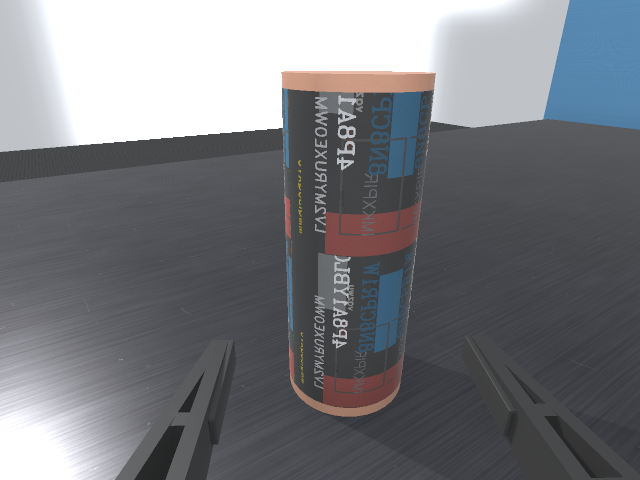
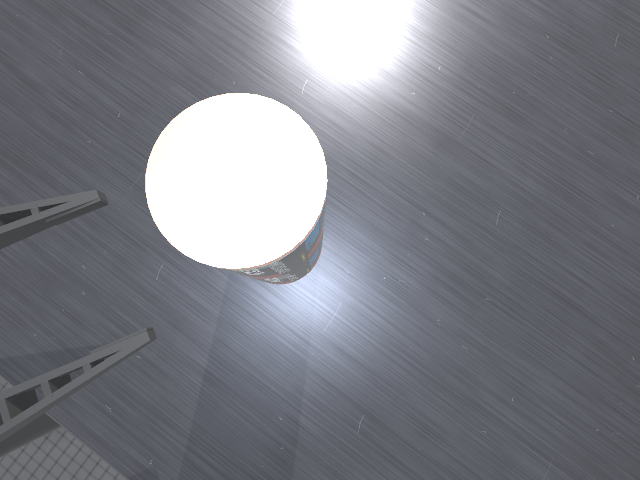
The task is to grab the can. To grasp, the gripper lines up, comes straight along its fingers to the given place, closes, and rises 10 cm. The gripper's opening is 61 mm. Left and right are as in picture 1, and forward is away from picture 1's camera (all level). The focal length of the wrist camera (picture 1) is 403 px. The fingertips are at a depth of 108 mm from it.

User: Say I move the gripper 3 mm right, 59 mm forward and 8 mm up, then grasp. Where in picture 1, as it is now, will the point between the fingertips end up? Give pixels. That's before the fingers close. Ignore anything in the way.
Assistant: (348, 235)

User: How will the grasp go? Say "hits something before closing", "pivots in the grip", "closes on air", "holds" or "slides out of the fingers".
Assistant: holds

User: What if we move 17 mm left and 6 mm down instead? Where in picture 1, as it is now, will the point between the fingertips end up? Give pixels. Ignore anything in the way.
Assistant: (287, 366)

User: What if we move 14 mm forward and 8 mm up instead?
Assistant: (348, 296)

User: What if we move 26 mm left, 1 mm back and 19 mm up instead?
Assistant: (245, 289)

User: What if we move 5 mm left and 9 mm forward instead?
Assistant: (330, 328)

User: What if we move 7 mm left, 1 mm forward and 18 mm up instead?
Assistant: (323, 288)

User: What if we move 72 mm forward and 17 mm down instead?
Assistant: (337, 275)

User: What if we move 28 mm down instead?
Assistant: (346, 426)

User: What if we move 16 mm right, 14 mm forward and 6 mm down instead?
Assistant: (398, 337)
